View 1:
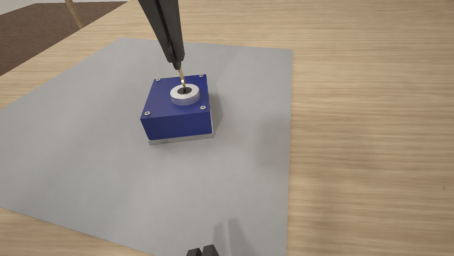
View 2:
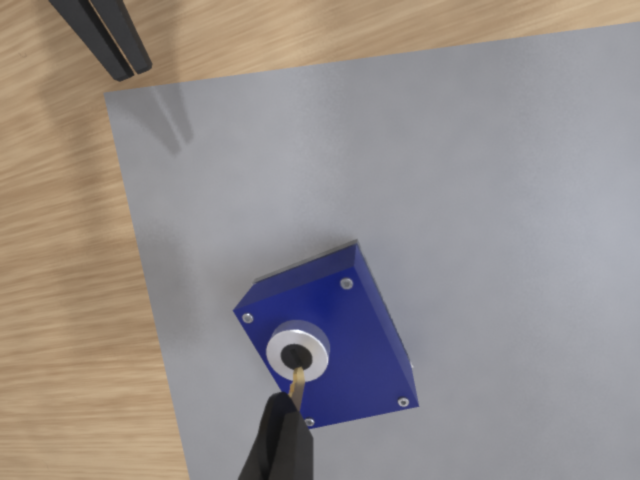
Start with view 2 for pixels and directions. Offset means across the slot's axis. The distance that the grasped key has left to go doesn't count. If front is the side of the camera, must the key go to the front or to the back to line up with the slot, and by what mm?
To the front, 3.9 mm.

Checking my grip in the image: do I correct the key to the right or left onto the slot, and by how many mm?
Left, 3.1 mm

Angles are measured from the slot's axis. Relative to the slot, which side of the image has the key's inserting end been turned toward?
Left

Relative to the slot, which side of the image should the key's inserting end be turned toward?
Right

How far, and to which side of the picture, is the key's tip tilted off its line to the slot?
3° to the left

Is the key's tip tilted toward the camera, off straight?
No.

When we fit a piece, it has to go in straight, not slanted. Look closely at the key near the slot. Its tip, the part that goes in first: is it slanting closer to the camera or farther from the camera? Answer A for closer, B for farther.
B

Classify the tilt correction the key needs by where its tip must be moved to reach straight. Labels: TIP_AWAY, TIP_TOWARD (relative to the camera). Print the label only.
TIP_TOWARD
